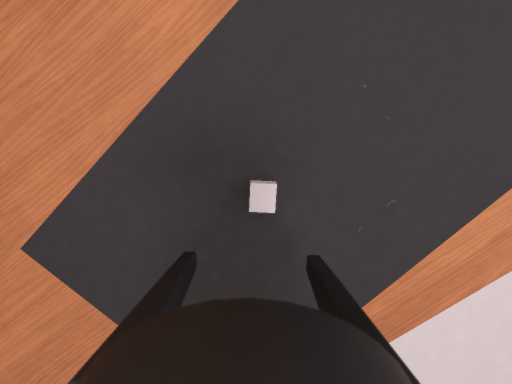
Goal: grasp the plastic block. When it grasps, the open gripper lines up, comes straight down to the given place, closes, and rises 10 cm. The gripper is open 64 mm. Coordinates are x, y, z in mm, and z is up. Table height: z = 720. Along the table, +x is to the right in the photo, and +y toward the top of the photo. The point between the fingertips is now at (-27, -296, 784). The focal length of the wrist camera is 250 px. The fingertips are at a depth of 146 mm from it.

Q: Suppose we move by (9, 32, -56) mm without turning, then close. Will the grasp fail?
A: No
